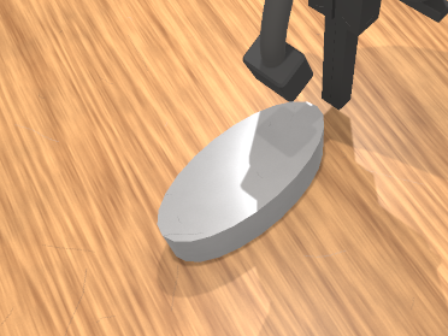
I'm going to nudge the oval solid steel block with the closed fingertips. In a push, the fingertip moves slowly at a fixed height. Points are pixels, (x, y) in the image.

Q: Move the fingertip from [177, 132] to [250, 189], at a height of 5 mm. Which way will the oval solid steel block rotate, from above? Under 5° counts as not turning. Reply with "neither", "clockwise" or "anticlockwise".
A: neither
